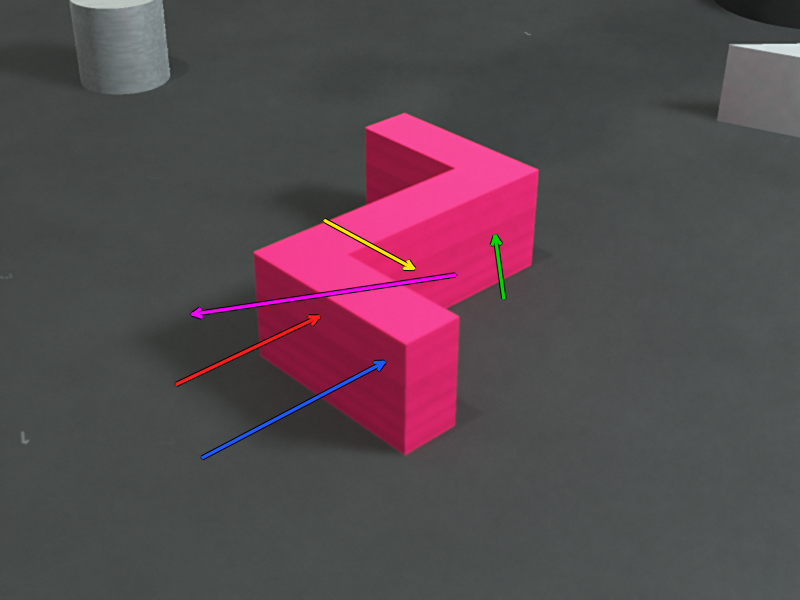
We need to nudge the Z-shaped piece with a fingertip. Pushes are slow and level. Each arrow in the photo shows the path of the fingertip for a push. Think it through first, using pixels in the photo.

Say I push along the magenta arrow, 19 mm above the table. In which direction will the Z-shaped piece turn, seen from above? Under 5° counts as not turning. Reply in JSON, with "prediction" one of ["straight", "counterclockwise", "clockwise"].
Center of mass: (404, 259)
Path: (454, 275) to (192, 314)
Looking along the push, its line passes 17 mm left of the center of mass.
Pushing on the left turns it clockwise.
Answer: {"prediction": "clockwise"}
